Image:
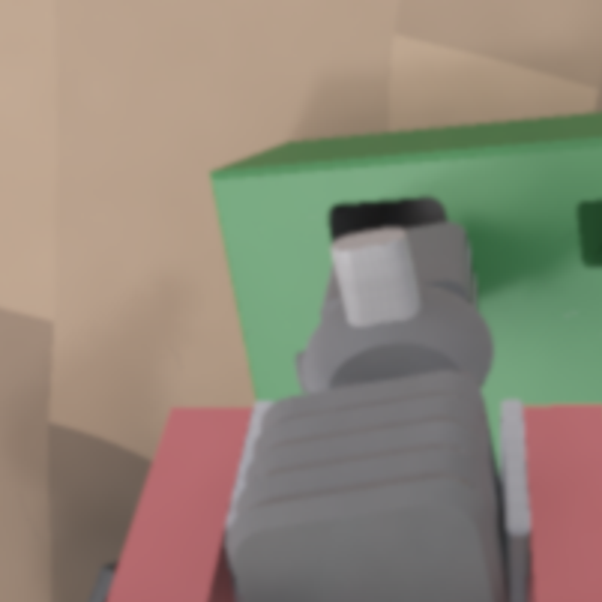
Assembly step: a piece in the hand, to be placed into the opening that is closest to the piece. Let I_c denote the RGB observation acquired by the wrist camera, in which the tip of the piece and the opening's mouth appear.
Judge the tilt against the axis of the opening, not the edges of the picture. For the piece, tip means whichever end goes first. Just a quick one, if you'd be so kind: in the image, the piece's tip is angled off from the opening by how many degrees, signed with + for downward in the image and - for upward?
-5.2°
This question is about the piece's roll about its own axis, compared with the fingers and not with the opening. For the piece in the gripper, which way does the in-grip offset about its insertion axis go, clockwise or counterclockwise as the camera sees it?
counterclockwise
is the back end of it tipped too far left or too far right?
right
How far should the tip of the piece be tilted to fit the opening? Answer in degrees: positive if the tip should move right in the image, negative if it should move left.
+19.4°
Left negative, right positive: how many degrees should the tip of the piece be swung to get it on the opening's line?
19.4°
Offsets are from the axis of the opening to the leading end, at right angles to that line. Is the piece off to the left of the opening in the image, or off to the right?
It's off to the right.
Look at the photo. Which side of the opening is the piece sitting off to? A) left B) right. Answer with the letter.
B
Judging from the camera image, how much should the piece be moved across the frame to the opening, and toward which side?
5.1 mm toward the left
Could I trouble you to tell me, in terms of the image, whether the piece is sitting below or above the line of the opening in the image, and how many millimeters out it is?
Below, 2.5 mm
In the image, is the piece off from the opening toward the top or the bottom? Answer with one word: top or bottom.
bottom
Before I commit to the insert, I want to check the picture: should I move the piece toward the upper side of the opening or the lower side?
Move it toward the upper side in the picture.
